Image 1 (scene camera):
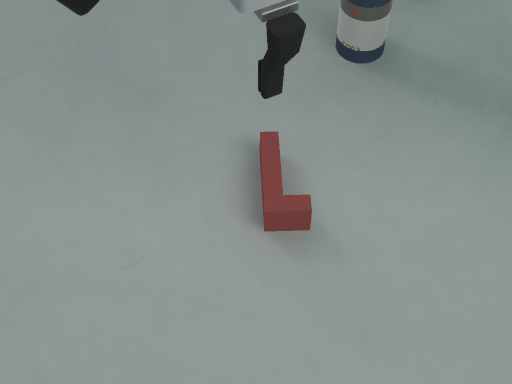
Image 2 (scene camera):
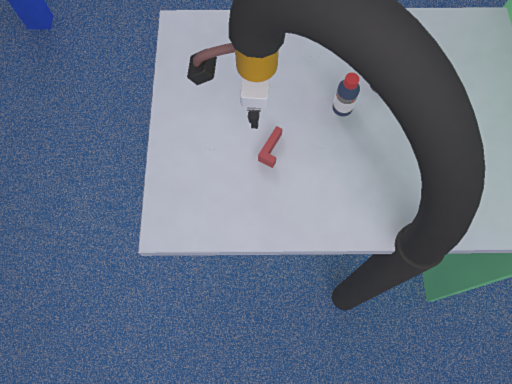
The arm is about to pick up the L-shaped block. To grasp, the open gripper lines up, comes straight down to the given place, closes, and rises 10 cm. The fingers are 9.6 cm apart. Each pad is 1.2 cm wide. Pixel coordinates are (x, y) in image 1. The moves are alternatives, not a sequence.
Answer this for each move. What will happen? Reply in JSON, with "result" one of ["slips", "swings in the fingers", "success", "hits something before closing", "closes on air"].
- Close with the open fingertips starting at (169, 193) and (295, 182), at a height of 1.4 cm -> {"result": "success"}
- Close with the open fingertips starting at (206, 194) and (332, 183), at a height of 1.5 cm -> {"result": "success"}
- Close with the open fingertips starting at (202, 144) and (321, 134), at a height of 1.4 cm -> {"result": "success"}
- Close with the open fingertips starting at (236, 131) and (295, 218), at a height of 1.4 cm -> {"result": "hits something before closing"}
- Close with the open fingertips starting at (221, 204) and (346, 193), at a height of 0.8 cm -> {"result": "success"}
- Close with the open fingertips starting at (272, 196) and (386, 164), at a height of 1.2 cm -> {"result": "hits something before closing"}
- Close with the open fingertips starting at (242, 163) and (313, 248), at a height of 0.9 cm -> {"result": "slips"}
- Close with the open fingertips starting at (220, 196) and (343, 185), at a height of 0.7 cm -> {"result": "success"}
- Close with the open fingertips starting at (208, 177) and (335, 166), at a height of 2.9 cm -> {"result": "closes on air"}
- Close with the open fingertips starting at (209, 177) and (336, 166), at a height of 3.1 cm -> {"result": "closes on air"}
